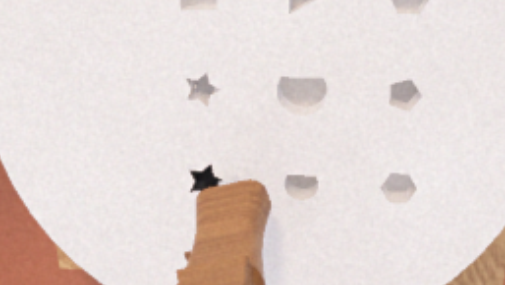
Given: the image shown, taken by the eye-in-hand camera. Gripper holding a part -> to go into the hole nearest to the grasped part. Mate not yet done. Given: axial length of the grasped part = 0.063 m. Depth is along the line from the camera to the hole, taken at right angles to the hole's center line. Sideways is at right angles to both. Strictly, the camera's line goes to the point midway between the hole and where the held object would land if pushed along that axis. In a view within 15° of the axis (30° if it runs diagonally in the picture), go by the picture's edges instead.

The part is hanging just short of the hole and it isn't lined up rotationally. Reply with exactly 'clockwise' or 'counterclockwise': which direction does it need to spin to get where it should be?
clockwise

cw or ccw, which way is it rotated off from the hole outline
ccw

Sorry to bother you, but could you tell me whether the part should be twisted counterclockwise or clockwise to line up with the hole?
Clockwise

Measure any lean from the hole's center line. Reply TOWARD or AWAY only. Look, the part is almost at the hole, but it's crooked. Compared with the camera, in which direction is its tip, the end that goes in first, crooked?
TOWARD

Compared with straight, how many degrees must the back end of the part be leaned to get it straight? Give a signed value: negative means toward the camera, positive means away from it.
-8°

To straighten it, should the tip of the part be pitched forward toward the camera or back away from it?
The tip should be pitched back away from the camera.

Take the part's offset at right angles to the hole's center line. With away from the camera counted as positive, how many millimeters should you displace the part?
3 mm

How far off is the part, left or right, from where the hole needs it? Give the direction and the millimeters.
7 mm right

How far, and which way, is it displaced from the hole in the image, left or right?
7 mm right

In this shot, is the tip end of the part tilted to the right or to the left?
It's tilted to the left.

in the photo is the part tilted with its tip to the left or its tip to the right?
left

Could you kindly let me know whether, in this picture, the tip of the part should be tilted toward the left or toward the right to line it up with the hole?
The tip should be tilted toward the right.
